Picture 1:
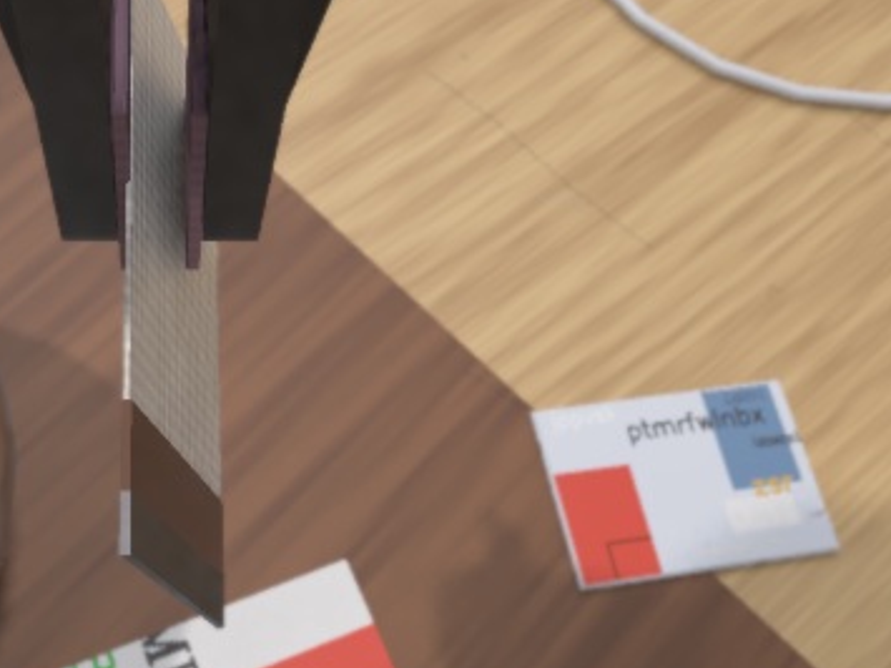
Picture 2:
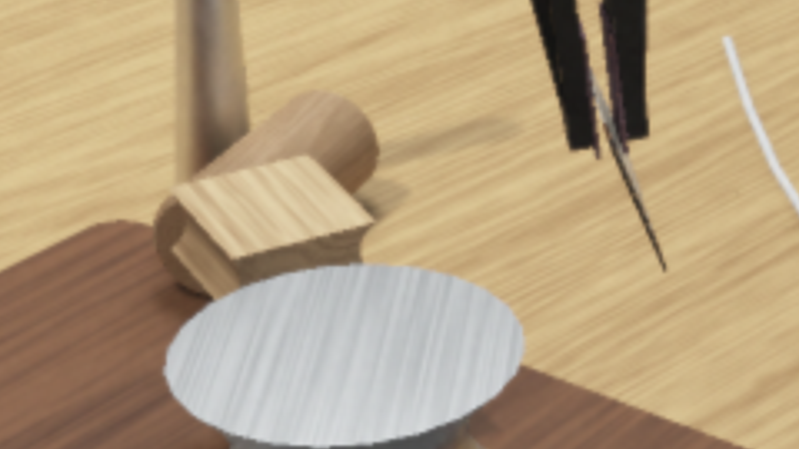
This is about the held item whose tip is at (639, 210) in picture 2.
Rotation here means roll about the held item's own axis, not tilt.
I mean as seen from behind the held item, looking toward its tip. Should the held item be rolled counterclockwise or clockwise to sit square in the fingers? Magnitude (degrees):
14° counterclockwise

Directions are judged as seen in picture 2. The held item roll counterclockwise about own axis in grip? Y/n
yes

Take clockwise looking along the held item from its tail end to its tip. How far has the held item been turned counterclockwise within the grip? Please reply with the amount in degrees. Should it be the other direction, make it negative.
-14

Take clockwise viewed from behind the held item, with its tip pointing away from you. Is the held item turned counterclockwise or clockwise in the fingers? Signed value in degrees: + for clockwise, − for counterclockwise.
14
